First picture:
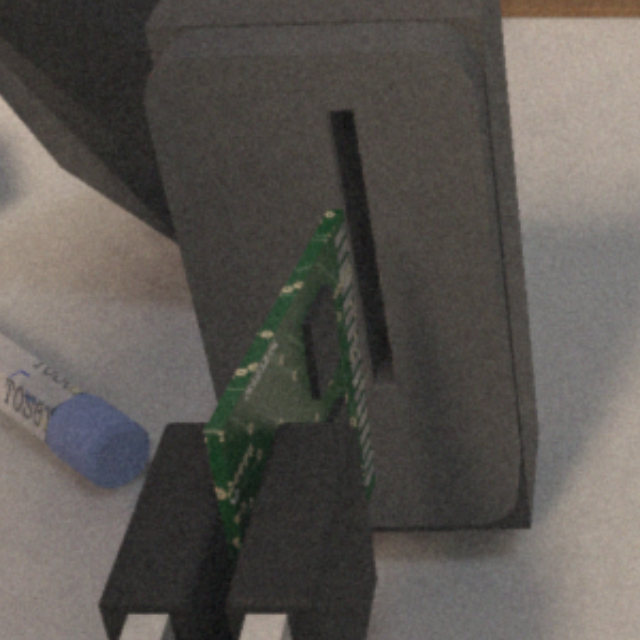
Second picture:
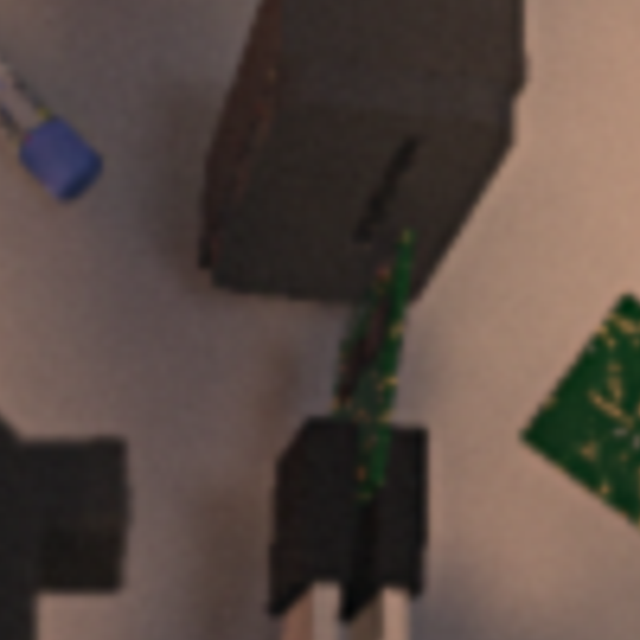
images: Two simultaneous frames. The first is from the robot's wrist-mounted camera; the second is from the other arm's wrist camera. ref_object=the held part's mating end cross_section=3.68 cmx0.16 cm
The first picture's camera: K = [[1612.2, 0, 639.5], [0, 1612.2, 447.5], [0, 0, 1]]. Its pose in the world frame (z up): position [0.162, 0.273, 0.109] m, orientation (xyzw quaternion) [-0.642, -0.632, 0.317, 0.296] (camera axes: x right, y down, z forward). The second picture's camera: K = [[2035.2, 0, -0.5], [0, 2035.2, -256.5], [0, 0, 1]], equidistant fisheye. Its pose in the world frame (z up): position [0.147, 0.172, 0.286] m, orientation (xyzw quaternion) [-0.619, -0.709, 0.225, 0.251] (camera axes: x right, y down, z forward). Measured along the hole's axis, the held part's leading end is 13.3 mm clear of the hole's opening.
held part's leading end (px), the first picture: (354, 352)
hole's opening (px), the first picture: (364, 257)
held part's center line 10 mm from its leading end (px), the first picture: (330, 403)
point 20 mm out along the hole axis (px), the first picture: (339, 355)
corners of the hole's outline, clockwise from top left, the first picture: (328, 112), (352, 111), (396, 386), (374, 386)
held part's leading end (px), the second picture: (377, 283)
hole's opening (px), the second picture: (384, 194)
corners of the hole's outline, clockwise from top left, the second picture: (405, 136), (423, 138), (365, 247), (349, 245)
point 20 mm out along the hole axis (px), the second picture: (382, 311)
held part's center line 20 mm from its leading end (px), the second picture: (361, 398)
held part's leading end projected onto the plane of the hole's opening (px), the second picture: (378, 207)
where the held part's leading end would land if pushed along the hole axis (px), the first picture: (369, 288)
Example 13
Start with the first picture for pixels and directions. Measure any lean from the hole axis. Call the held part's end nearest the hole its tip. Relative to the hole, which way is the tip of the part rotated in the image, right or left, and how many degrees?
Right, 7 degrees
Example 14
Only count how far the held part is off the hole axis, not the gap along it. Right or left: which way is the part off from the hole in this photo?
It's off to the right.
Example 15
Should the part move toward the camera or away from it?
toward
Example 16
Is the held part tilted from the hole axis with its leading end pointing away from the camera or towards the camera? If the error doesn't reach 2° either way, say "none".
none
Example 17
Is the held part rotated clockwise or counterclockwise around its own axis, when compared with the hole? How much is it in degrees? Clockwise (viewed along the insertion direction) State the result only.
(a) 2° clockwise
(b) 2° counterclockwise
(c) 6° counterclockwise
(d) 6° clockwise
a
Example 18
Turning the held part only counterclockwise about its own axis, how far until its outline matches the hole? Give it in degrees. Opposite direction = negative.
2
